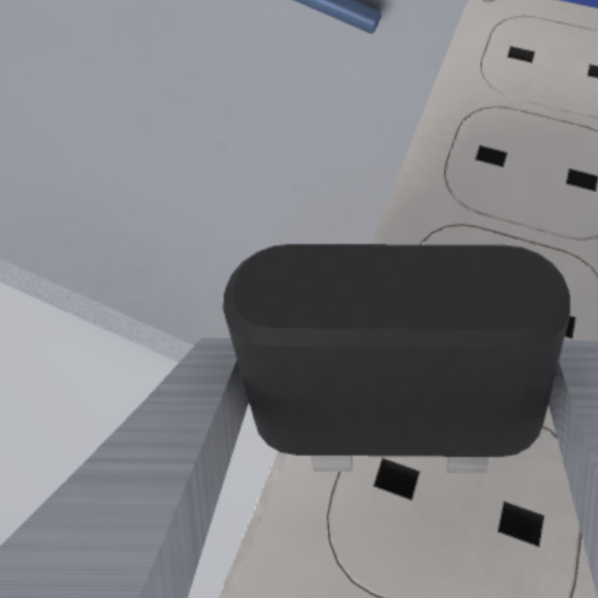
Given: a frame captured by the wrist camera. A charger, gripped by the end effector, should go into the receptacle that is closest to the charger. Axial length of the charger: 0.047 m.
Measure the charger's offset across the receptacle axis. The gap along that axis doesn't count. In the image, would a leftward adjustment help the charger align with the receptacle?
No

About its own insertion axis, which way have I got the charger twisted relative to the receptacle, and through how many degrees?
Counterclockwise, through 17 degrees.

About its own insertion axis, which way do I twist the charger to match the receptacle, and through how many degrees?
Clockwise, through 17 degrees.

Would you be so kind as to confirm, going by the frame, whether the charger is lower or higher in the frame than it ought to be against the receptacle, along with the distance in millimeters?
Higher, 4.0 mm

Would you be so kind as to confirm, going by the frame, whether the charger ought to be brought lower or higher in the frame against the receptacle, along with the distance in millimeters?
Lower, 4.0 mm

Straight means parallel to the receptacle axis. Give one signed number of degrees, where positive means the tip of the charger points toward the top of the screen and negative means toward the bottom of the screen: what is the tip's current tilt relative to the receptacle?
-10
